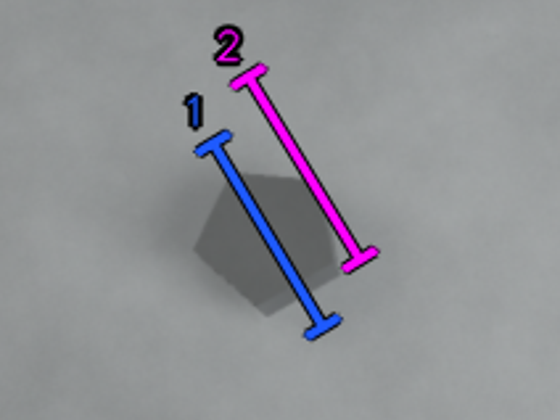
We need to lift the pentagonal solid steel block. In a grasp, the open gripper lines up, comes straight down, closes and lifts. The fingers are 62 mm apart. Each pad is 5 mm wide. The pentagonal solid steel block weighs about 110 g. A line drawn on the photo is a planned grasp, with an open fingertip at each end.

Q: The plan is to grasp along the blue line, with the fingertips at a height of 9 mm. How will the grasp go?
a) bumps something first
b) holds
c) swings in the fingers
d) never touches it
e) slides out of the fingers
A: b
